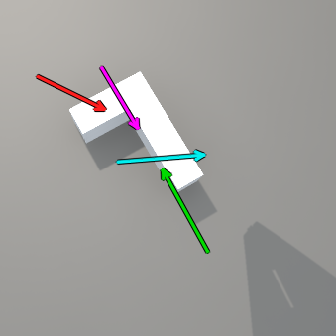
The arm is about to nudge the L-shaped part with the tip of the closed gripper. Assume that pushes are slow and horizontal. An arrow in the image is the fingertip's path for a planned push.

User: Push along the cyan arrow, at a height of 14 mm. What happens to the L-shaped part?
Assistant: It slides, and turns counterclockwise by about 35° (seen from above).
